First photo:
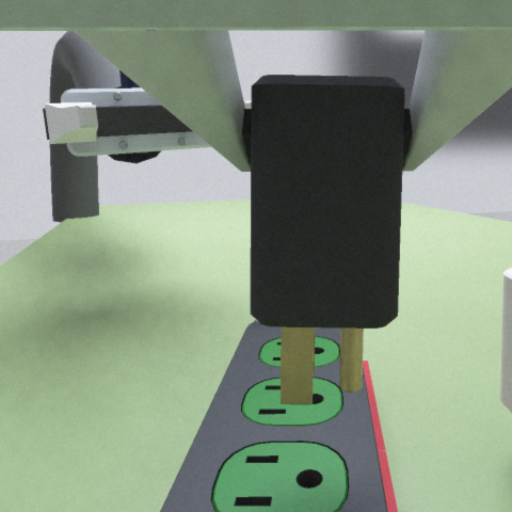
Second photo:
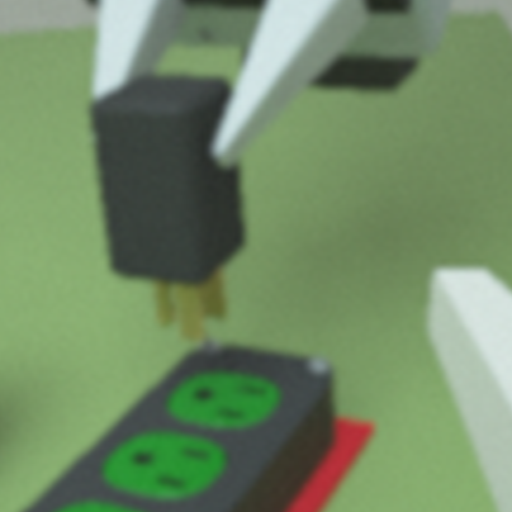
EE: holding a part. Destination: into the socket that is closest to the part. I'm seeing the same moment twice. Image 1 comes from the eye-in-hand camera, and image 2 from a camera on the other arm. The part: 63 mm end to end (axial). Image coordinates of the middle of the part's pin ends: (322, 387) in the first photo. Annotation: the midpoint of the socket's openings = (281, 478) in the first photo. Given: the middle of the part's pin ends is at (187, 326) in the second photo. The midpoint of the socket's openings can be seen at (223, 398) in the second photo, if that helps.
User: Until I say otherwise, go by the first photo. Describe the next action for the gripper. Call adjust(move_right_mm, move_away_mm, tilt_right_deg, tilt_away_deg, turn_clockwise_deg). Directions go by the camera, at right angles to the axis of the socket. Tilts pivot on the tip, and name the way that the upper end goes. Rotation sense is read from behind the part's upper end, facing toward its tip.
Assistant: adjust(-8.8, 0.1, -1, 0, 0)

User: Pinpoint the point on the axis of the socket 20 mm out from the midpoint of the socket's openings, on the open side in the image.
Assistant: (280, 388)

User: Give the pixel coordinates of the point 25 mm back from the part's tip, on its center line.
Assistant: (324, 271)

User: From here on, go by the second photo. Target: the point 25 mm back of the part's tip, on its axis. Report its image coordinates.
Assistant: (177, 235)

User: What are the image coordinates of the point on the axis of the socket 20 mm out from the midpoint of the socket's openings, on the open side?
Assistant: (218, 330)

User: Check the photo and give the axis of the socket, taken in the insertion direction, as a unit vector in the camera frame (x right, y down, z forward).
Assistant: [0.08, 0.91, 0.42]

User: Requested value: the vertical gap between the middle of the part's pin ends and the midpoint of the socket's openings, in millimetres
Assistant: 19.9

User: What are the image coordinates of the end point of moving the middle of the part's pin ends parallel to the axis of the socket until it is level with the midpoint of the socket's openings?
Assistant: (193, 393)

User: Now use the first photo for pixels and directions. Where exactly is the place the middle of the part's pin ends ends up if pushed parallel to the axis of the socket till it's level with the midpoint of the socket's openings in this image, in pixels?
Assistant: (323, 477)

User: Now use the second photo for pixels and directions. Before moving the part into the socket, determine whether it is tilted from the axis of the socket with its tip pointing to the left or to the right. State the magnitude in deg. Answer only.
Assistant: 1° right

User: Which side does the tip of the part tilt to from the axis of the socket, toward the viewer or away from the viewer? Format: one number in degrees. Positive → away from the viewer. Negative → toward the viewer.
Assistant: -1
